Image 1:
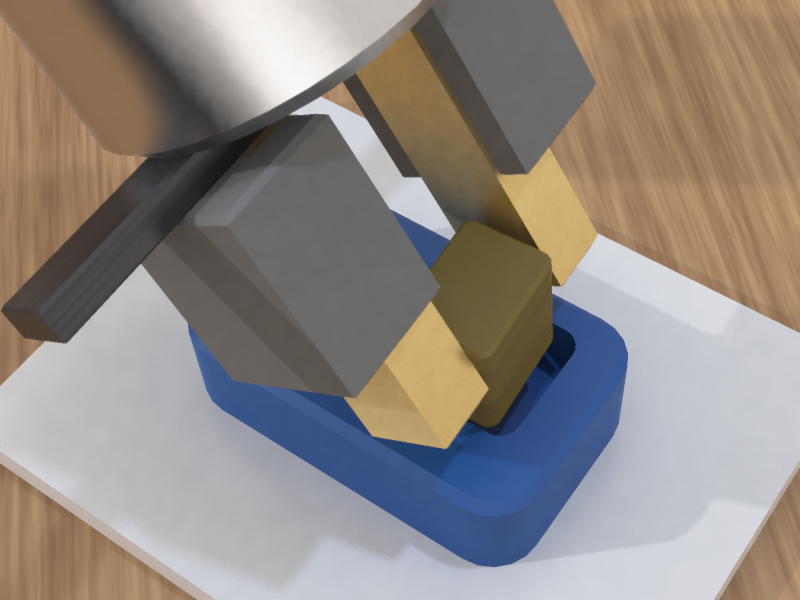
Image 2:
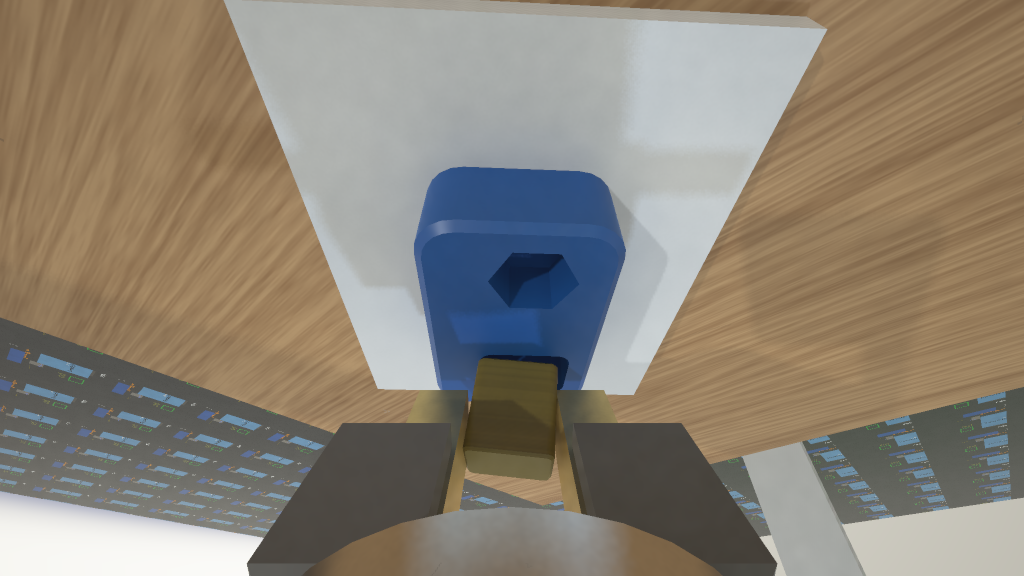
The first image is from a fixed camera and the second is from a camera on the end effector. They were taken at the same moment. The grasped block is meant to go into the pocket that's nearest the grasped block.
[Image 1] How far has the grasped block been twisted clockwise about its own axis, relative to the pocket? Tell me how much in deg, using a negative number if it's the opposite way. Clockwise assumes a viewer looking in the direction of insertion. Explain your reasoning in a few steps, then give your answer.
Across its leading end, its midline runs from (446, 343) to (522, 381)
Matched to the pocket, that would run from (447, 341) to (521, 382)
So it's rolled about 2° counterclockwise
Answer: -2
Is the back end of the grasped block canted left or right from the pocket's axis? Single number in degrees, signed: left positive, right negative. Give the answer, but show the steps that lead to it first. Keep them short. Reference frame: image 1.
Leading end at (484, 361)
20 mm back along its center line: (478, 305)
If it were straight, that would be at (484, 296)
The difference has a component of 5.8 px left
At about 5.98 px/mm, that's 5.8 / 5.98 = 1.0 mm
Its back end leans asin(1.0 / 20) = 3° that way, so its leading end points right
Answer: +3
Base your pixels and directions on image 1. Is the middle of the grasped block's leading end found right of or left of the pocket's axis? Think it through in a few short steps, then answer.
Leading end at (484, 361), pocket at (497, 363)
Gap along the axis ≈ 1.2 mm
Pushed straight in, it lands at (484, 365)
Its miss has a component of 12.8 px left
Scale that way ≈ 5.55 px/mm
Offset = 12.8 / 5.55 = 2.3 mm
Answer: left
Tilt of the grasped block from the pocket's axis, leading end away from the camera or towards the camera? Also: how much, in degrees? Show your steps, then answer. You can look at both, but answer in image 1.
Leading end at (484, 361)
20 mm back along its center line: (478, 305)
If it were straight, that would be at (484, 296)
The difference has a component of 8.4 px towards the camera
At about 4.85 px/mm, that's 8.4 / 4.85 = 1.7 mm
Its back end leans asin(1.7 / 20) = 5° that way, so its leading end points away from the camera
Answer: away, 5 degrees
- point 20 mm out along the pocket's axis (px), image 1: (497, 298)
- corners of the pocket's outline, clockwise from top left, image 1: (488, 289), (584, 339), (506, 443), (408, 387)
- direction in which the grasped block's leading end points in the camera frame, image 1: [0.10, 0.51, 0.85]
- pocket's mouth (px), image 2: (523, 374)
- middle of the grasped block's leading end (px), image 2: (517, 375)
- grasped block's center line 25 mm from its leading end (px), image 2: (508, 460)
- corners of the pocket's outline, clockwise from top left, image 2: (479, 354), (570, 356), (561, 392), (480, 390)
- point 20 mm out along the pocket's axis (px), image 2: (524, 439)
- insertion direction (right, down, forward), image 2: [0.00, -0.74, 0.68]
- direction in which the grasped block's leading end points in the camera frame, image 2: [0.10, -0.73, 0.67]
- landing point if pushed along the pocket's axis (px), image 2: (517, 371)
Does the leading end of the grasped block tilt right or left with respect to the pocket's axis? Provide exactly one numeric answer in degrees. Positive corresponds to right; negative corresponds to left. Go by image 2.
+6
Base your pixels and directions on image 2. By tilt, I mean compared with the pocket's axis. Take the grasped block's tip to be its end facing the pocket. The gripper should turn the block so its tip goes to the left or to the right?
So the tip goes to the left.
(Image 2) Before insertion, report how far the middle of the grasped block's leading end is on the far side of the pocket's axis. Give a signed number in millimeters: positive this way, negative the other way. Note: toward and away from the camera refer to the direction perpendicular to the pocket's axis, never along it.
-1.8
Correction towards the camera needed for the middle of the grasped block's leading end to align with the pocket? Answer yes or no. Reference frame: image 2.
no
